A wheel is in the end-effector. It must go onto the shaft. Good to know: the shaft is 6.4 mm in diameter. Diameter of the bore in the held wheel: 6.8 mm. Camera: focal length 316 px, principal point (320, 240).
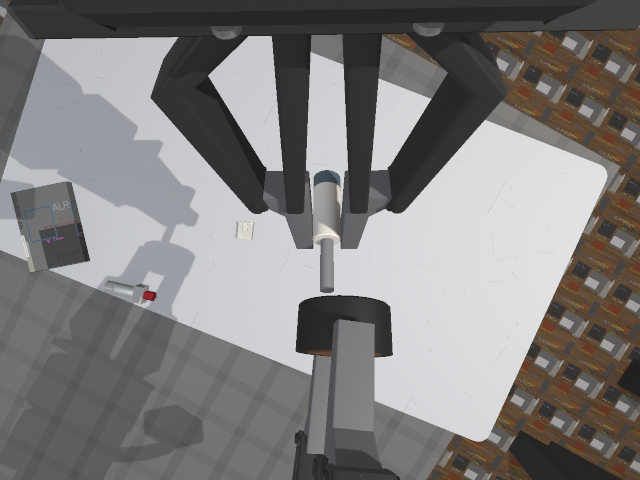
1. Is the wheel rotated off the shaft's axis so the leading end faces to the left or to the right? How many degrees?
Right, 1.9 deg
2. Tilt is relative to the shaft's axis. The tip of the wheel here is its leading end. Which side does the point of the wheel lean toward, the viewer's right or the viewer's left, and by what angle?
The viewer's right, 1.9°
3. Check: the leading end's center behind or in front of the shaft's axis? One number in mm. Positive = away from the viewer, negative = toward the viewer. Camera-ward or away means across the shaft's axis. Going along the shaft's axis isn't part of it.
1.5
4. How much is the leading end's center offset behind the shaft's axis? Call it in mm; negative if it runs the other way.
1.5
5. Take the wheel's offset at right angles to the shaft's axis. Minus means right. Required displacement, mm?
7.6 mm
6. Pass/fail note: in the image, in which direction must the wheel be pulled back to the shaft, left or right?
Left
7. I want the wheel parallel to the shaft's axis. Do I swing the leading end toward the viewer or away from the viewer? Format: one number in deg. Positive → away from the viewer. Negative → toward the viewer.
1.2
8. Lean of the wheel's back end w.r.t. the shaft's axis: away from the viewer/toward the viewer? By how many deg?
Away, 1.2 deg
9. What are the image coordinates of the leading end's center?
(344, 306)
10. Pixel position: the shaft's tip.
(326, 291)
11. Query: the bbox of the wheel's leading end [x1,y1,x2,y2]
[298, 294, 390, 315]
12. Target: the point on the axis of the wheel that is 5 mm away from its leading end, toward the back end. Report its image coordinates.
(343, 317)
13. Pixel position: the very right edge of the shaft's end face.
(334, 291)
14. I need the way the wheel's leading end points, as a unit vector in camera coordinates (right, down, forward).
[0.04, -0.91, 0.41]
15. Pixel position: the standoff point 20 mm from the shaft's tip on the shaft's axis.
(327, 336)
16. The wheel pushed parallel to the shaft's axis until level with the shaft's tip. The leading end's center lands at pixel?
(343, 291)
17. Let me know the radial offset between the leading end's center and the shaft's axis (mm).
7.7 mm
